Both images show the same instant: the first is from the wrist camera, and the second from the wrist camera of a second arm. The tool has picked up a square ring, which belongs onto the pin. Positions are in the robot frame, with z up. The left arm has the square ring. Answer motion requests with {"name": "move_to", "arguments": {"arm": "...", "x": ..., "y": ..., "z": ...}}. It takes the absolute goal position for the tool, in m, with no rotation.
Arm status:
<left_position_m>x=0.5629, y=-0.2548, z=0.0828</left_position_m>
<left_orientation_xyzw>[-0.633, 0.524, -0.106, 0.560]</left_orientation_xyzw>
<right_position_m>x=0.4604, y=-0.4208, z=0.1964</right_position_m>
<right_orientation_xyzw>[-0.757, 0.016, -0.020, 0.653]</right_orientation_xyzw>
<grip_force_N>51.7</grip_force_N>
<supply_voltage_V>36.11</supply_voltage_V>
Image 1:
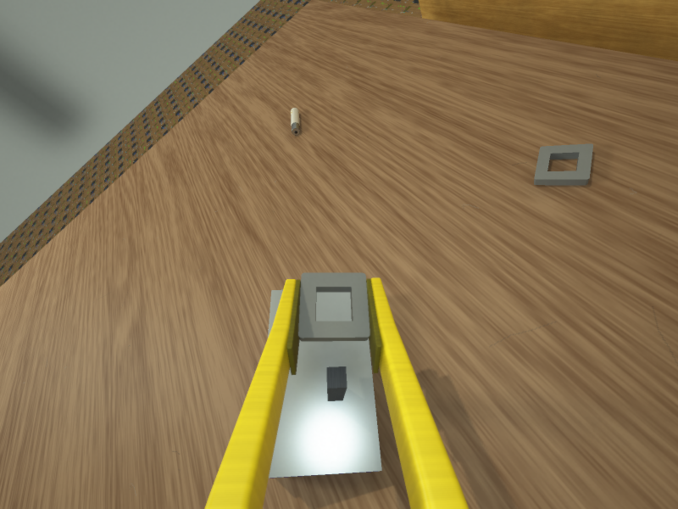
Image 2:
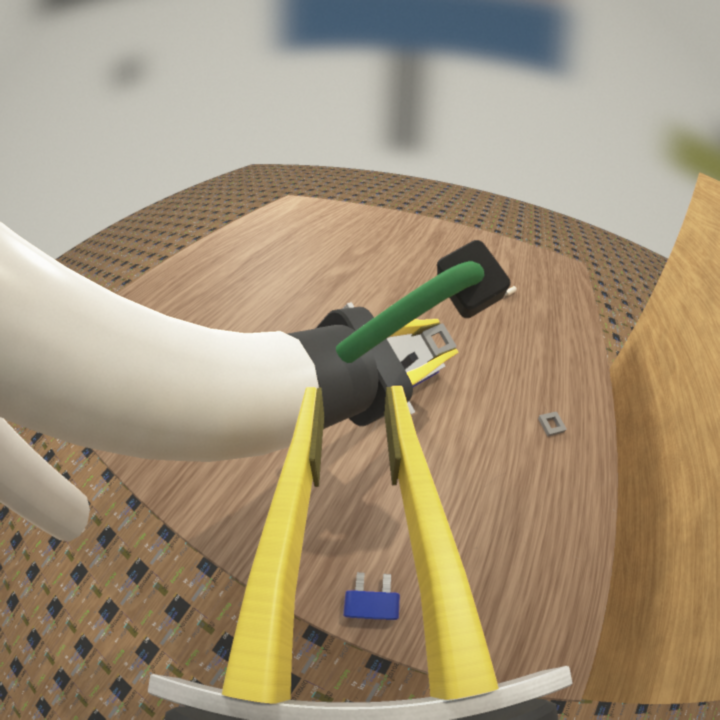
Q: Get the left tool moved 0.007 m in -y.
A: {"name": "move_to", "arguments": {"arm": "left", "x": 0.5629, "y": -0.2618, "z": 0.0828}}
